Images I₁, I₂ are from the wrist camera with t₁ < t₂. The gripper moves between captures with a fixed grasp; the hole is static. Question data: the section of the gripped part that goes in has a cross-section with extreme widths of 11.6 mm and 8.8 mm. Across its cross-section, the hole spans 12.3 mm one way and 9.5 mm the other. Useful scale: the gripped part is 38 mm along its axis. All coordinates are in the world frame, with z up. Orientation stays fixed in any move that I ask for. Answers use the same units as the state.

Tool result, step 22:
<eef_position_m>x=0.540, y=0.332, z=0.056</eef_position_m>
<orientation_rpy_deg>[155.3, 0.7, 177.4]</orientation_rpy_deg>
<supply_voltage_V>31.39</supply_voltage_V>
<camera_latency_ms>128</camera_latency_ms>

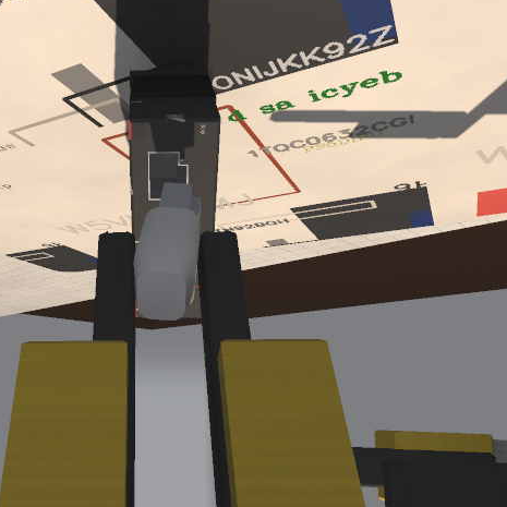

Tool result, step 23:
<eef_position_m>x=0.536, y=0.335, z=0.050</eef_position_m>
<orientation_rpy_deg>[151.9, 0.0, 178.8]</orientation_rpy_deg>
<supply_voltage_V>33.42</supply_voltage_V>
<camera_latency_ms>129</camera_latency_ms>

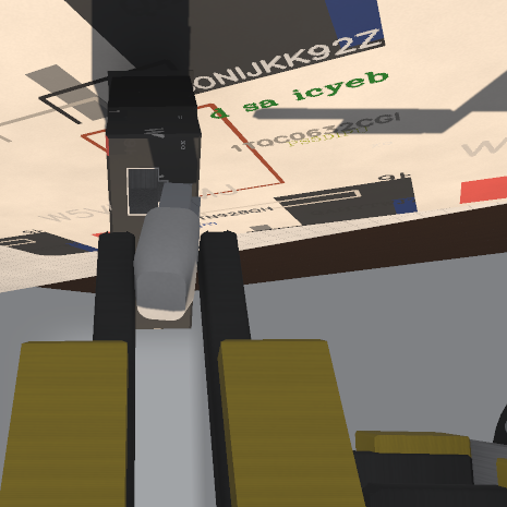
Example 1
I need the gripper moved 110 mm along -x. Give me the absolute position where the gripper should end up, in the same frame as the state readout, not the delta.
x=0.426, y=0.335, z=0.050
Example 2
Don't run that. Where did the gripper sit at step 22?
x=0.540, y=0.332, z=0.056
